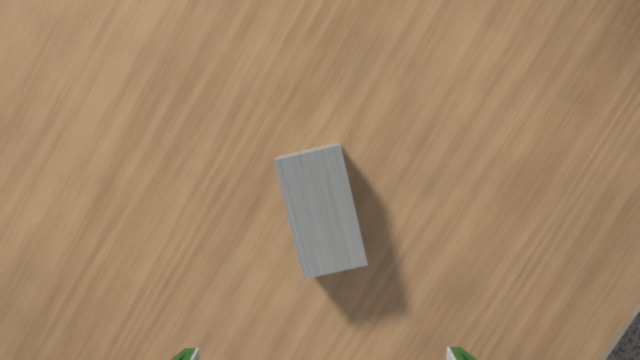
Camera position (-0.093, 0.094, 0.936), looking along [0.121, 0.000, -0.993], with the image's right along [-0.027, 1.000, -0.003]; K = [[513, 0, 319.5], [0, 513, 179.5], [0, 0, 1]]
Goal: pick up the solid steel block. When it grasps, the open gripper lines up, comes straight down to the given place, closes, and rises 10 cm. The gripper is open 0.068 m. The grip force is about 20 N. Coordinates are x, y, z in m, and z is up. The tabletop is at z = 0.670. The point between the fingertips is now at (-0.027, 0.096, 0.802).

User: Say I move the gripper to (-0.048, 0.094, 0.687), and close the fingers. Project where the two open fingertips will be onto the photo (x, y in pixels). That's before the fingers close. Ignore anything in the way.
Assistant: (249, 209) and (388, 209)

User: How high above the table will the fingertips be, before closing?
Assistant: 0.017 m

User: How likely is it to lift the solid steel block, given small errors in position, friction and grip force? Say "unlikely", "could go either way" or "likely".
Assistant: likely
